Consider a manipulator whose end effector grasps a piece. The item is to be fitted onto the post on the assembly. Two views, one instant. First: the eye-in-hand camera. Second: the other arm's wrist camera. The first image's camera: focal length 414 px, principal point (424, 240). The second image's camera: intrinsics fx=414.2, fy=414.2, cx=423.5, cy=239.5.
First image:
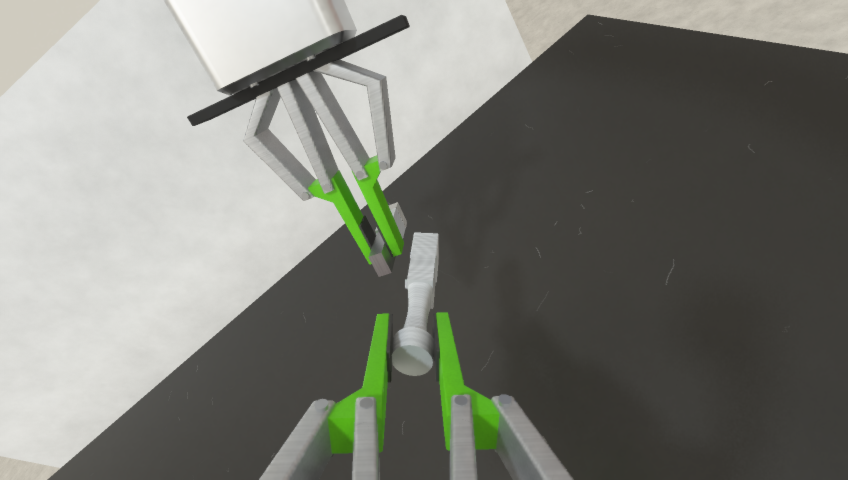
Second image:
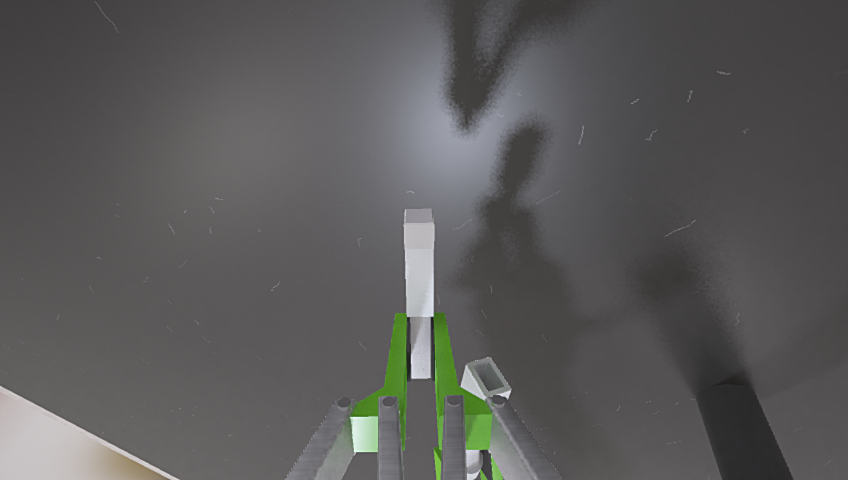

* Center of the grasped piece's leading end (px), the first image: (426, 246)
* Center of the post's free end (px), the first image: (380, 265)
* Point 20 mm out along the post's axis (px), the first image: (374, 282)
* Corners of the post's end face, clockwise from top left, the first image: (368, 257), (381, 252), (391, 272), (378, 277)
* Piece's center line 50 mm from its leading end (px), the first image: (418, 311)
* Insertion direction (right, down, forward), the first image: [0.06, -0.45, 0.89]
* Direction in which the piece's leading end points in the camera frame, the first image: [0.09, -0.63, 0.77]
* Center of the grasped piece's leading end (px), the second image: (488, 376)
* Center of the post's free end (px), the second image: (420, 367)
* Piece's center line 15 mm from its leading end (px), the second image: (482, 394)
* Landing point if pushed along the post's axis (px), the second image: (488, 370)
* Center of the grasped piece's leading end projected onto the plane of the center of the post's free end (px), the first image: (426, 244)
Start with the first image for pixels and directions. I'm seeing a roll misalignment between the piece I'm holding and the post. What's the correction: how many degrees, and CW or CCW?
22° CCW
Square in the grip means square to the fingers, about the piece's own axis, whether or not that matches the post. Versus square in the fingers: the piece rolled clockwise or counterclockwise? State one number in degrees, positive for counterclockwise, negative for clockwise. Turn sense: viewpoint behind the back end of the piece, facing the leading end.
2
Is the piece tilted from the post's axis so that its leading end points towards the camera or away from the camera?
Towards
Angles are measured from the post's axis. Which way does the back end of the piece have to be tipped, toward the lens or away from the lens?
Toward the lens
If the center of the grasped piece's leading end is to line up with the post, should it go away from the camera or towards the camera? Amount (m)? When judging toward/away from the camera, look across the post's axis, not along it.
Away, 0.021 m
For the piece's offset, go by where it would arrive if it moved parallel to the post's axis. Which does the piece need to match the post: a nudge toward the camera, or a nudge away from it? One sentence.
It needs a nudge away from the camera.
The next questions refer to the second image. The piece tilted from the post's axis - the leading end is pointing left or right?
Right
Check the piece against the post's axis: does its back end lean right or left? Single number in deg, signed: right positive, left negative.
-7
